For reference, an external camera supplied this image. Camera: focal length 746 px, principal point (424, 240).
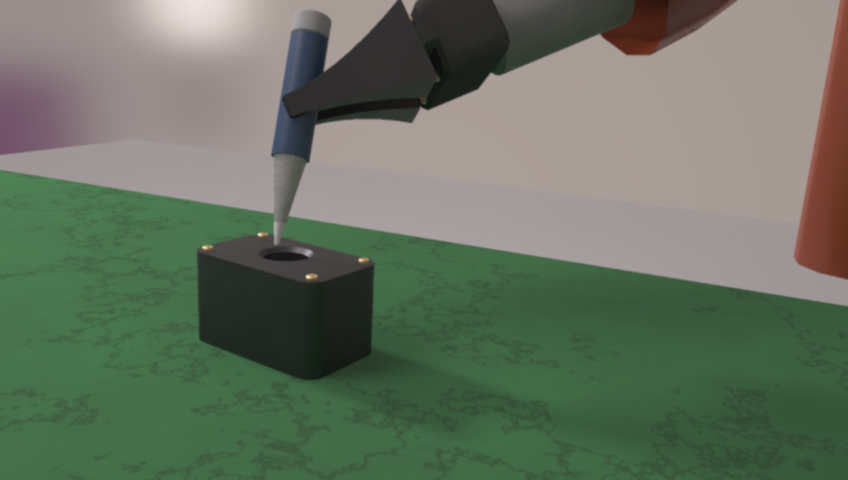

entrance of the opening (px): (286, 253)
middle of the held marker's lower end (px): (276, 244)
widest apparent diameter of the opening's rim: 46 px
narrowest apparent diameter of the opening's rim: 12 px
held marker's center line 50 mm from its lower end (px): (294, 133)
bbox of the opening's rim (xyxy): [263, 247, 309, 260]
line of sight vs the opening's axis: 74.2°
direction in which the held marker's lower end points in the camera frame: [-0.13, 0.98, -0.13]
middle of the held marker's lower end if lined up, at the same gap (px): (286, 245)
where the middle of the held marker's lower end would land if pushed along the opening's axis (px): (276, 253)

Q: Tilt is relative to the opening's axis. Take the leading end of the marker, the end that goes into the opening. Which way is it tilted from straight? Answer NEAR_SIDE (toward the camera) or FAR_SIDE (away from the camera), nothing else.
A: NEAR_SIDE

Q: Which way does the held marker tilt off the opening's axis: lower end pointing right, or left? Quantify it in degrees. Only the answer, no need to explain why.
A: left, 8.6°
